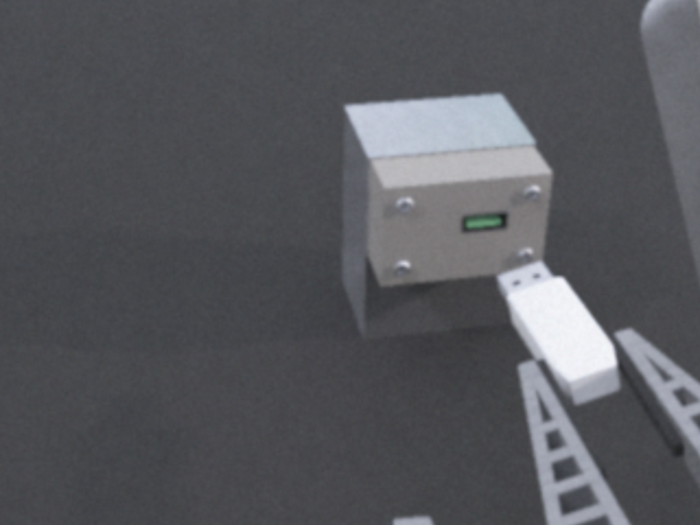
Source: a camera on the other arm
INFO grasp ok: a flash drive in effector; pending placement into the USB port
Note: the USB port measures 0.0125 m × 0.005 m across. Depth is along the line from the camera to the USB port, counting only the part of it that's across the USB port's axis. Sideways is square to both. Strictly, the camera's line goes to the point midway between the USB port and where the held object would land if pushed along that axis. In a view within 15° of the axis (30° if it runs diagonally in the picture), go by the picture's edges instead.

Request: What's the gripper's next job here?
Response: Tilt the flash drive's tail end 2 deg left and 3 deg to the far side, pivoting on its tip. Turn it 15 deg clockwise, as seen from its tail end. Shift the flash drive 1.1 mm left and 0.8 mm to the far side. Then slide it straight in.
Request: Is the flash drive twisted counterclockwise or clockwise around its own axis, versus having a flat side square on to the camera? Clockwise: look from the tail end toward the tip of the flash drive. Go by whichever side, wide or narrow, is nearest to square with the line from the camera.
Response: Clockwise
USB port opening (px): [484, 222]
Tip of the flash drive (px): [520, 275]
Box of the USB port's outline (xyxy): [462, 212, 507, 232]
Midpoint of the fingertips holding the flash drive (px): [575, 353]
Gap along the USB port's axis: 28.5 mm
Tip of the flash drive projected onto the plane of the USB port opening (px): [487, 218]
